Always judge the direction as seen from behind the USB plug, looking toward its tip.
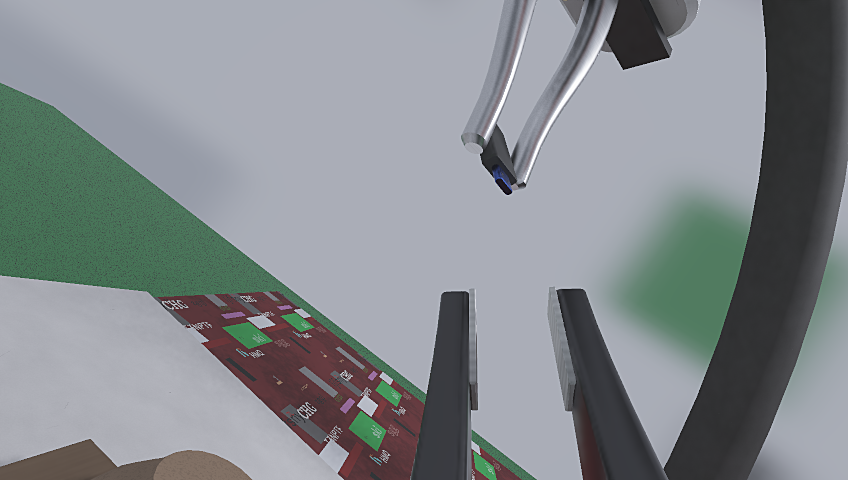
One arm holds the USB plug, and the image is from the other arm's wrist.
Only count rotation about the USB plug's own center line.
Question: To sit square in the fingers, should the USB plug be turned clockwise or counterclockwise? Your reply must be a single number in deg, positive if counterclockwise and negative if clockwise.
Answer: -4
